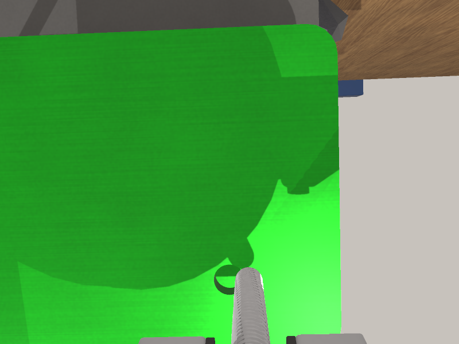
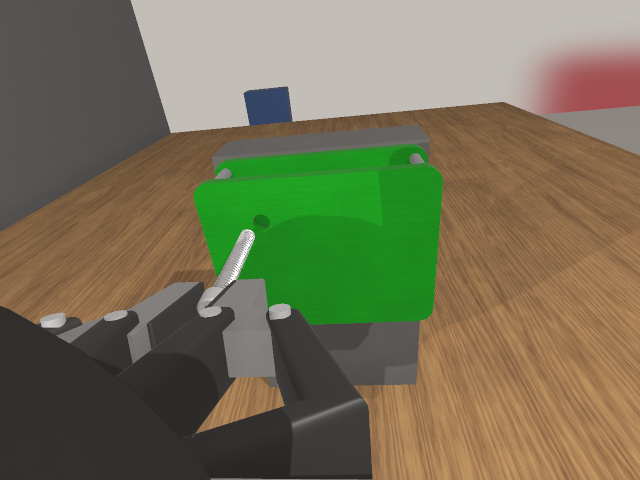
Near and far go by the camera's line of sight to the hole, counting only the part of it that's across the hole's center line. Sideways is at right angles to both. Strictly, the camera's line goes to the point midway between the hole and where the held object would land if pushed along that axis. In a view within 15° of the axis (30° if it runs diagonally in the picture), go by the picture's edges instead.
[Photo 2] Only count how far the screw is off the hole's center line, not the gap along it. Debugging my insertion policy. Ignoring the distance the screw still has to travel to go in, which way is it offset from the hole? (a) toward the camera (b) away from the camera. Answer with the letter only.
b
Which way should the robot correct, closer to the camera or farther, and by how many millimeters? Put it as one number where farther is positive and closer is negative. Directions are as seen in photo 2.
-4 mm
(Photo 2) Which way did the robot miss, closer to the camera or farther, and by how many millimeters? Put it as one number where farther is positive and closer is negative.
+4 mm
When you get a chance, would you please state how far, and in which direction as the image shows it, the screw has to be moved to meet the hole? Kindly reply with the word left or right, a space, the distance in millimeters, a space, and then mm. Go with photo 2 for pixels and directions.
right 3 mm
